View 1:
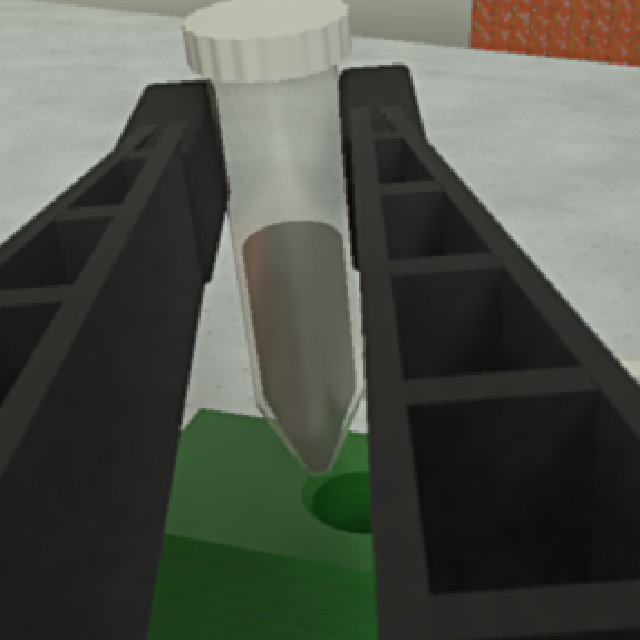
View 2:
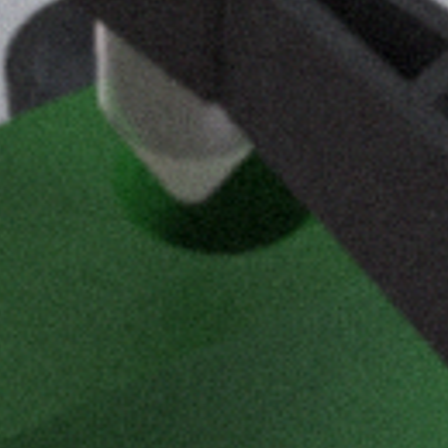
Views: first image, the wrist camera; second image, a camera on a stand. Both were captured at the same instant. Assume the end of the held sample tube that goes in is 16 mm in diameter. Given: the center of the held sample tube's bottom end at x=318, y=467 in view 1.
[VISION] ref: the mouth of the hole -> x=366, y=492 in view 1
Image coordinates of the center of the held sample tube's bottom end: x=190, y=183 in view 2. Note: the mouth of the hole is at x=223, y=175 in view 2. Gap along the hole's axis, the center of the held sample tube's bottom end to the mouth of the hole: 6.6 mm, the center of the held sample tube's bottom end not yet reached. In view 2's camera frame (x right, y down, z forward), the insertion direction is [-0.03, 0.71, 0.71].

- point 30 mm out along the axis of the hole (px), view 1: x=369, y=318
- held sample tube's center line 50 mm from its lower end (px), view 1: x=283, y=167
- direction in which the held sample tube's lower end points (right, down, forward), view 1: [0.07, 0.90, 0.44]
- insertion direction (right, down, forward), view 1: [-0.01, 0.95, 0.31]
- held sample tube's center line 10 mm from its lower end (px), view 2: x=191, y=116
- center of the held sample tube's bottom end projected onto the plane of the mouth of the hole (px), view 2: x=192, y=235
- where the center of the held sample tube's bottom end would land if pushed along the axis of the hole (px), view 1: x=318, y=505
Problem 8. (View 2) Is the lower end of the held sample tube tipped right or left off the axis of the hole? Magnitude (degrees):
left, 2°
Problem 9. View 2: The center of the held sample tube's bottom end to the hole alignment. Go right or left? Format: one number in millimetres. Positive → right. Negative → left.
3.0
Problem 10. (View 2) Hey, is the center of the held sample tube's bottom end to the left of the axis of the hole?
yes
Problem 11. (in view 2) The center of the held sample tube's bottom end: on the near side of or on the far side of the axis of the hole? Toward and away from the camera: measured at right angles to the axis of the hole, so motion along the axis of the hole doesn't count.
near side
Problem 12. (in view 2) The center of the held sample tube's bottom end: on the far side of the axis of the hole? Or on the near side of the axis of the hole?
near side
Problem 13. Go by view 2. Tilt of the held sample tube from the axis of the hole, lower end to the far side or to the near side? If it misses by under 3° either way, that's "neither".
far side
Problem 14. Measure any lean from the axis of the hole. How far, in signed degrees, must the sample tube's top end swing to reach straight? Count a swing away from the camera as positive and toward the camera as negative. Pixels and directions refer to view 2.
+9°
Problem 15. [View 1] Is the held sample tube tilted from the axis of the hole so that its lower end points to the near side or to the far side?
far side
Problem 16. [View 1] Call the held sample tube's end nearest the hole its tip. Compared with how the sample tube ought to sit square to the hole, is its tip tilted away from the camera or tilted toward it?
Away from the camera
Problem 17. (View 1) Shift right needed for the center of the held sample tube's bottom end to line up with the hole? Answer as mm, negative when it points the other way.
7.3
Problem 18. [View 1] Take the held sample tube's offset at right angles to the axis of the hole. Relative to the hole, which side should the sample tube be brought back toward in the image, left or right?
Right
